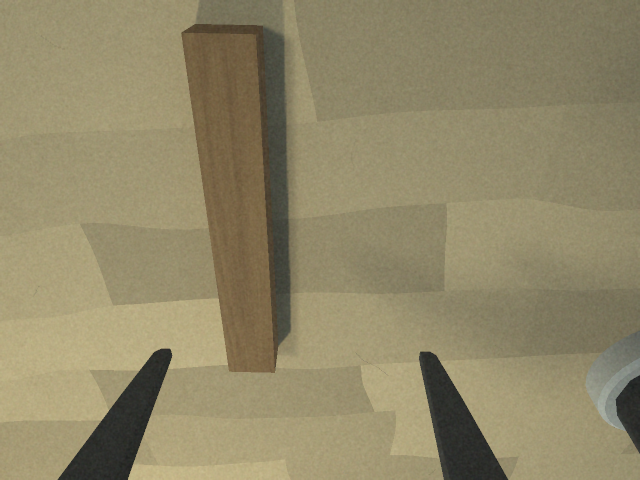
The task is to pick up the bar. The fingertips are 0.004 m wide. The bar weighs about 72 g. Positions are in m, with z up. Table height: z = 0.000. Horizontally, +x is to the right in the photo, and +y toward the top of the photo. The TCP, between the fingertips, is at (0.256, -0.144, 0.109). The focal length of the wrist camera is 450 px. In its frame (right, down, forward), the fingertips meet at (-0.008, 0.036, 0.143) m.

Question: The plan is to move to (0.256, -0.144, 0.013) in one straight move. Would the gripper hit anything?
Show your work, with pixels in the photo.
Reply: Path of the gripper's tip: (294, 353) to (307, 205)
Height above the table: 0.109 m to 0.013 m
After 0.088 m, a finger hits the bar at (223, 210).
Answer: Yes
